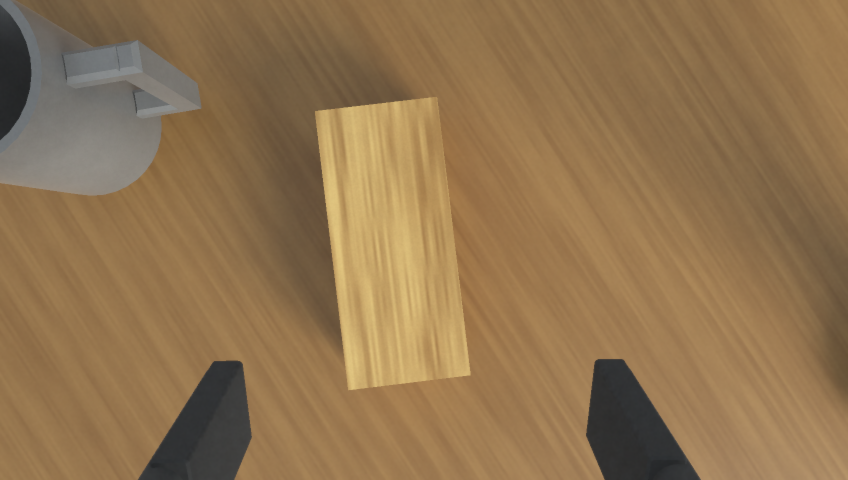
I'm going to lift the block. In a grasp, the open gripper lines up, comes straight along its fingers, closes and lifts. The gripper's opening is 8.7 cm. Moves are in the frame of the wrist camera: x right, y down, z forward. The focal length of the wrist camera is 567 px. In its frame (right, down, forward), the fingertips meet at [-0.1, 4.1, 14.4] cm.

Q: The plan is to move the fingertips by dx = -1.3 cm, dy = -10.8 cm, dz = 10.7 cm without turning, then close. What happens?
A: It's held firmly, and lifts cleanly.

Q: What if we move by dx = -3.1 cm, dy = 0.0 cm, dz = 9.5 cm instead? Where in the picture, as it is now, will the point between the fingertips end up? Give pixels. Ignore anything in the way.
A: [347, 336]

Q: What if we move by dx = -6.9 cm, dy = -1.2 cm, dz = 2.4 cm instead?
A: [188, 335]
